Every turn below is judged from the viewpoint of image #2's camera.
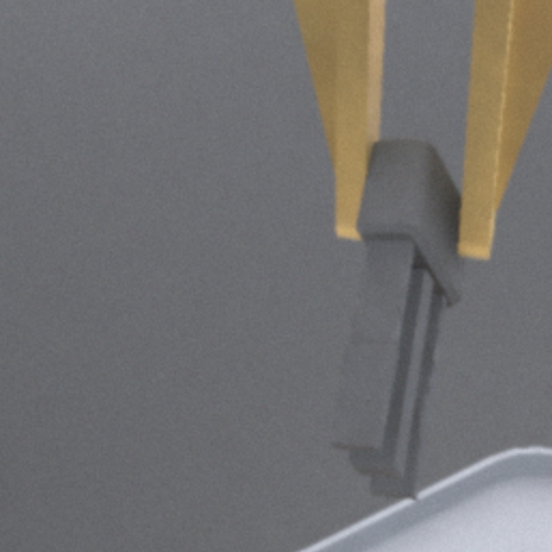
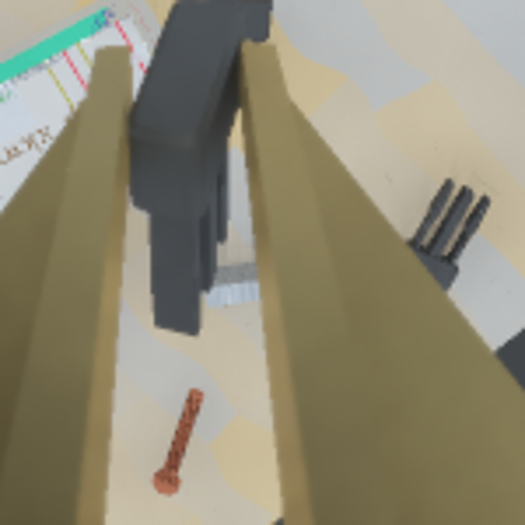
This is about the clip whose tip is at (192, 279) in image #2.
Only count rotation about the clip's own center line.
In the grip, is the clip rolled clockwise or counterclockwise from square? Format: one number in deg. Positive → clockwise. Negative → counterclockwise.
16
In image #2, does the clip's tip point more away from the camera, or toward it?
Away
